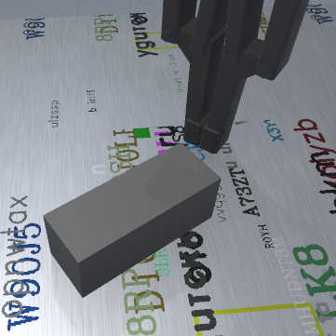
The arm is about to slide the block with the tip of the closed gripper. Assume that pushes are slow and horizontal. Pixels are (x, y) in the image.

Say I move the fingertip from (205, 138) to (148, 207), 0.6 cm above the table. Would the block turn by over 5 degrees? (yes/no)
no
